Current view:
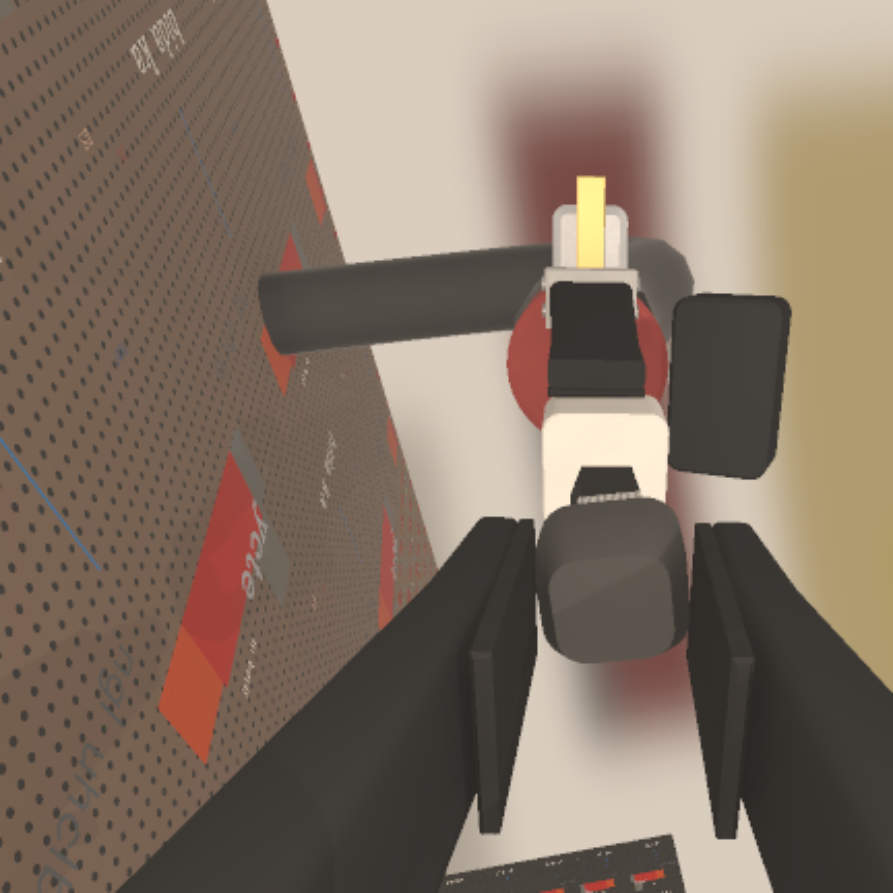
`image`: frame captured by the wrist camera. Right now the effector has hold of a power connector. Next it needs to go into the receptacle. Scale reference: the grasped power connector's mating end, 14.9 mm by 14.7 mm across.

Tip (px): (614, 535)
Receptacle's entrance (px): (605, 499)
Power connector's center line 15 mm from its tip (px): (613, 569)
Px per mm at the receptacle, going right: 4.7
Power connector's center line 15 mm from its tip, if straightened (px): (618, 576)
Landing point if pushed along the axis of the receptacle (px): (607, 467)
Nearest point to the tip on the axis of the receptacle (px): (612, 573)
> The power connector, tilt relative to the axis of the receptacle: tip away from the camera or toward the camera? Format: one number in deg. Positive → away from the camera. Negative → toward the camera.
+5
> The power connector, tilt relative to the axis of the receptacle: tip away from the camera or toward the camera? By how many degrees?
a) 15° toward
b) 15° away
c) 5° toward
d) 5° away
d
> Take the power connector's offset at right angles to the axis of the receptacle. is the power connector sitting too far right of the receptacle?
yes
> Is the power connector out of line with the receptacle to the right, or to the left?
right
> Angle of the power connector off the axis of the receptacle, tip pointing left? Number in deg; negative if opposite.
-2
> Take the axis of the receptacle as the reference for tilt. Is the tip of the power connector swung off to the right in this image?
Yes.
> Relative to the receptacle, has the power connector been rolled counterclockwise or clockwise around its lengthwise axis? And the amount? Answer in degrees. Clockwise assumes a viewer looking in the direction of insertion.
Counterclockwise, 7°
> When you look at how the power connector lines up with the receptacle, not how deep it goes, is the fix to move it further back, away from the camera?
Yes
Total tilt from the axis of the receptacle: 5°
